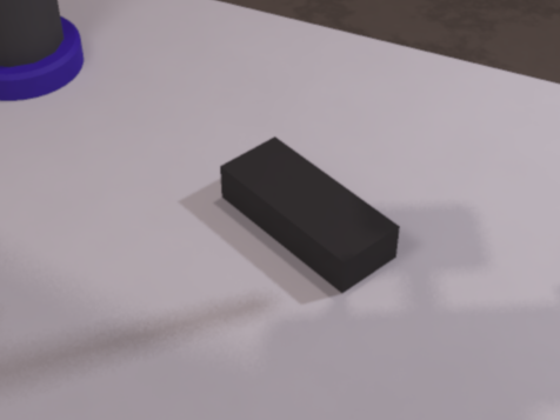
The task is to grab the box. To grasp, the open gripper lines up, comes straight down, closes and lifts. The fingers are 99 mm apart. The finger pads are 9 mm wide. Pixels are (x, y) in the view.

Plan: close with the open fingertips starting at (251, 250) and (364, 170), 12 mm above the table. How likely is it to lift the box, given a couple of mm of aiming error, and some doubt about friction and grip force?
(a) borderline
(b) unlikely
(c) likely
c
